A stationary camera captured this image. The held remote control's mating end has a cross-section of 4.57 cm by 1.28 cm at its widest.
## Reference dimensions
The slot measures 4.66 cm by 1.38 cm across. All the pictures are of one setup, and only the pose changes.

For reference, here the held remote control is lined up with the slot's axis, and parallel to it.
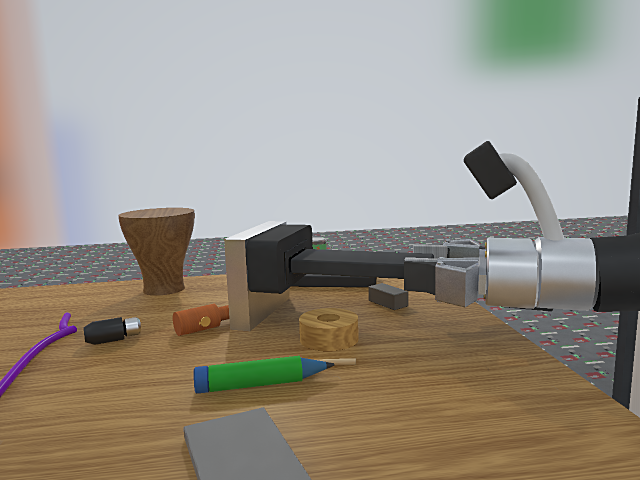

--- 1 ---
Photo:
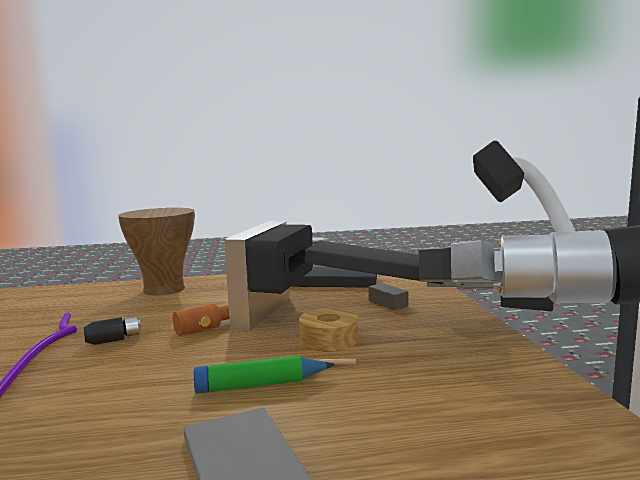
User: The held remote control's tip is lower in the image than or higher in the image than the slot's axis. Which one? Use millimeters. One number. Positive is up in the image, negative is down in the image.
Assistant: 9
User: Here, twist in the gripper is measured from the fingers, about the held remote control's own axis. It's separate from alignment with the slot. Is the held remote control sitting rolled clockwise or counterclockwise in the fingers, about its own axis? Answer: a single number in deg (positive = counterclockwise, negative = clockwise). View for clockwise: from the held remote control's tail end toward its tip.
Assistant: 19
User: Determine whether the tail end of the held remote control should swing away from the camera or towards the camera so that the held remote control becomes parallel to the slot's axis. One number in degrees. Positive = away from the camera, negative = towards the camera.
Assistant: -1
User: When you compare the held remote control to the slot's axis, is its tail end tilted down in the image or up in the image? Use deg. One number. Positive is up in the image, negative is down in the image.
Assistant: -6
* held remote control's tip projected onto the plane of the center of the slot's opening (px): x=299, y=250

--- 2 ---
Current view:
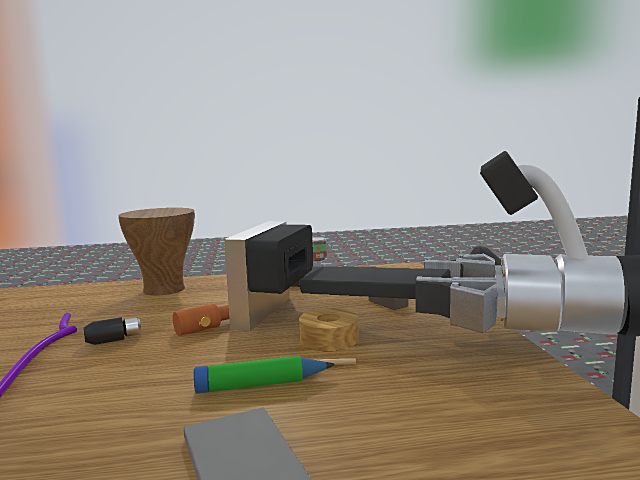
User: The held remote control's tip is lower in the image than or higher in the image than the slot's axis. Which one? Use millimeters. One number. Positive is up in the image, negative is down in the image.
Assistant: -17
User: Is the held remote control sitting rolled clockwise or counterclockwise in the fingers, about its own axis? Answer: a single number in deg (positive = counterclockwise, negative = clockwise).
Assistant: 1
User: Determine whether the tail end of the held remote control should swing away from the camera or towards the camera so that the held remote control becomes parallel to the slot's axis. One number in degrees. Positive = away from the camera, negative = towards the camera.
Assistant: 12
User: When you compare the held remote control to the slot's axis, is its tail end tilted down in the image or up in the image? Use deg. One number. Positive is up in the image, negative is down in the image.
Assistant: 1
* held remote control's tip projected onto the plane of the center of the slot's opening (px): x=296, y=278

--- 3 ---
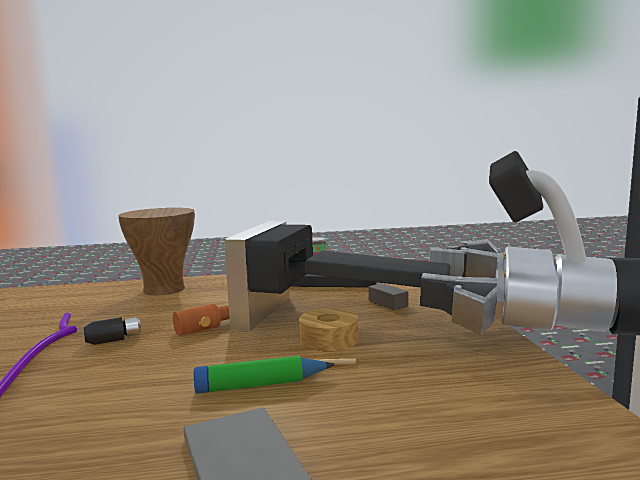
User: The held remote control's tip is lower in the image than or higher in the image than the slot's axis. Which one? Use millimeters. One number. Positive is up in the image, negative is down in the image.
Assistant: 0
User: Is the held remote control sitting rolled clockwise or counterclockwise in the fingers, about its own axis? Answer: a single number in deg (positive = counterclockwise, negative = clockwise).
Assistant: -12
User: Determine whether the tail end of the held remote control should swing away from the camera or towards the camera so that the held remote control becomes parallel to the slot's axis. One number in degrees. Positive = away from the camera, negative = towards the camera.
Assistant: 0
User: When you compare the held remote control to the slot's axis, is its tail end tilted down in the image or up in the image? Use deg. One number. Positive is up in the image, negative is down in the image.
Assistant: -4
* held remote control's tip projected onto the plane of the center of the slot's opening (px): x=298, y=260

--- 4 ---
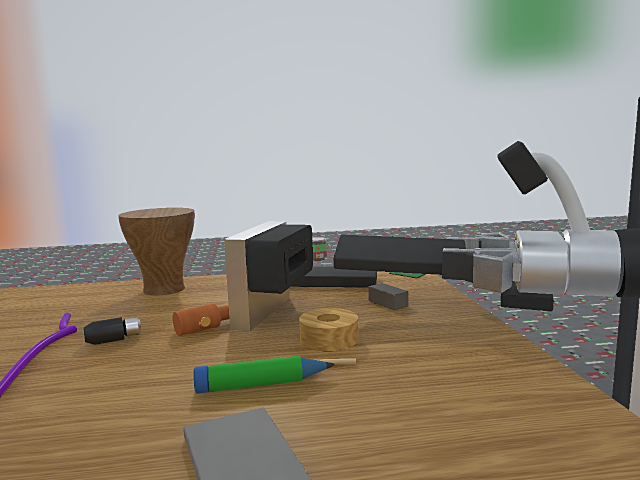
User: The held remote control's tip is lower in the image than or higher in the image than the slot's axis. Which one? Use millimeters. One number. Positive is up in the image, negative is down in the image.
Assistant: 10
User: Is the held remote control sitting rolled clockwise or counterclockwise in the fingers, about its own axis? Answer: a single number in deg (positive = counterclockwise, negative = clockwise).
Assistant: 19
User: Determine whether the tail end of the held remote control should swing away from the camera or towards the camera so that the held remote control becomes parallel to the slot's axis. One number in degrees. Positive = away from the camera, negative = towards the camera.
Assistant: -7
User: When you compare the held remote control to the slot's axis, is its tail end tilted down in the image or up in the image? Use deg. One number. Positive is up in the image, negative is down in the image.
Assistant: -1
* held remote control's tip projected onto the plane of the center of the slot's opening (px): x=309, y=250

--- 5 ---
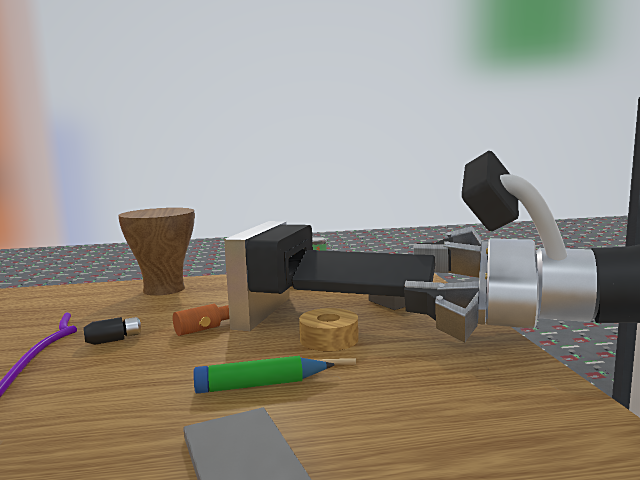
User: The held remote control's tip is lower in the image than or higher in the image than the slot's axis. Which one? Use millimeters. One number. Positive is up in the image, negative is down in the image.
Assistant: -8
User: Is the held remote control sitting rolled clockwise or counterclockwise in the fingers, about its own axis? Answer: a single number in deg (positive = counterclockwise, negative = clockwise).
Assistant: 0
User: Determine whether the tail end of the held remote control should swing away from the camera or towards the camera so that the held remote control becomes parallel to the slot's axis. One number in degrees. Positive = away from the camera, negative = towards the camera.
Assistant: 1
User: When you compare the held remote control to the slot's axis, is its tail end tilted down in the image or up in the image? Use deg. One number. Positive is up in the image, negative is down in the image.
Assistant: 0
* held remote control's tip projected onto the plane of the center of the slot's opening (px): x=298, y=269
